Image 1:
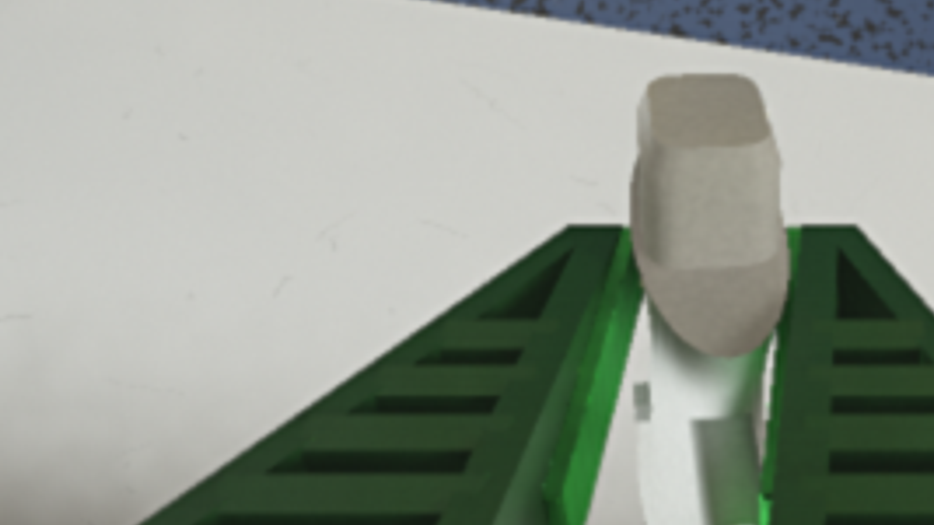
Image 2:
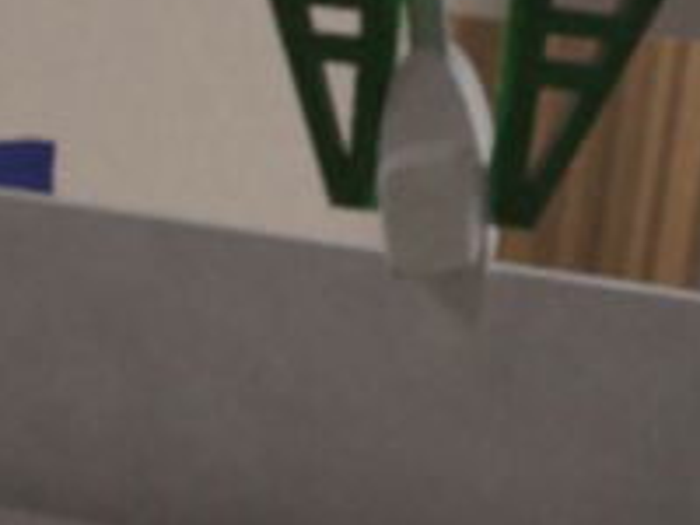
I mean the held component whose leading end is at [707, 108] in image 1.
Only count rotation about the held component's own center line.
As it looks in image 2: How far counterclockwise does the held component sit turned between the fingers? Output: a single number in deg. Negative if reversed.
12
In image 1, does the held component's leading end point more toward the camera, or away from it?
Toward
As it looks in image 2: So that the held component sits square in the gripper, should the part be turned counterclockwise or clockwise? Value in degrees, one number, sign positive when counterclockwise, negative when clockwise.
-12
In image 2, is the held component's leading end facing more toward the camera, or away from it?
Toward
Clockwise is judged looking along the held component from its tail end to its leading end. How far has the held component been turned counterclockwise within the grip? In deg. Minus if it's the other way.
-12
